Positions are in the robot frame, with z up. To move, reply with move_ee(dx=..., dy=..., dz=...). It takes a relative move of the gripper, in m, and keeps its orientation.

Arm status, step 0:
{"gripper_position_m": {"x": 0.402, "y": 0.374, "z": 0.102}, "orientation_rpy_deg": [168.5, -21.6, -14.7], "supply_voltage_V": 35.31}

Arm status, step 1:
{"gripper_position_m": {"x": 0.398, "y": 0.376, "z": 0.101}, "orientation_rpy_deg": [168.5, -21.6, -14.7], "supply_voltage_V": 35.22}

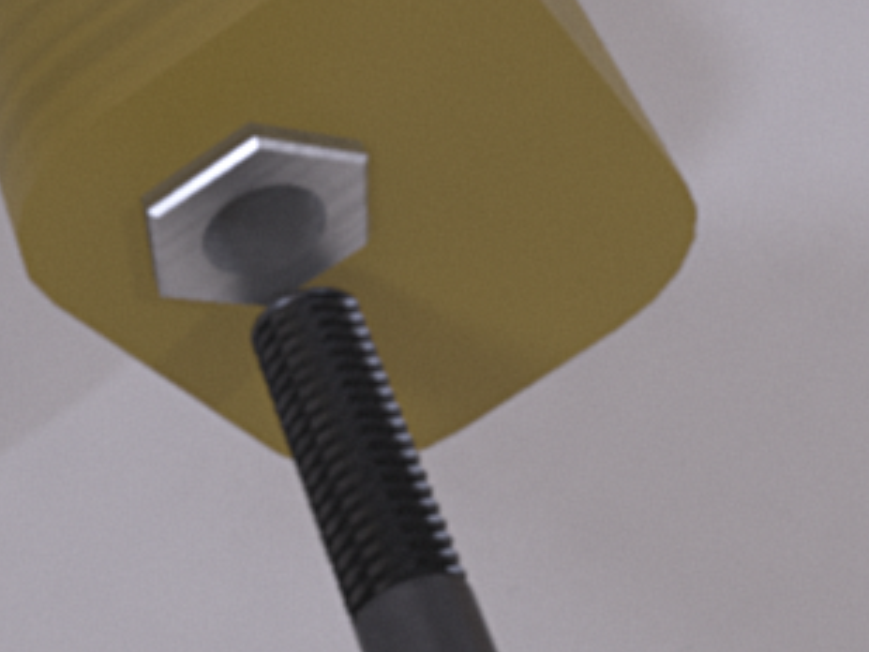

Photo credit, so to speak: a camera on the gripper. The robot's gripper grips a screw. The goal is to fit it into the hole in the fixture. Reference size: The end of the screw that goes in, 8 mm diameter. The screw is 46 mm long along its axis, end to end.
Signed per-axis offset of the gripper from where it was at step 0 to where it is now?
{"x": -0.004, "y": 0.002, "z": -0.001}
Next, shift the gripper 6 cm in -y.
move_ee(dx=0.000, dy=-0.060, dz=0.000)
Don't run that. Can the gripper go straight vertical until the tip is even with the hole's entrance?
move_ee(dx=0.000, dy=0.000, dz=-0.001)
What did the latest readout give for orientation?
[168.5, -21.6, -14.7]
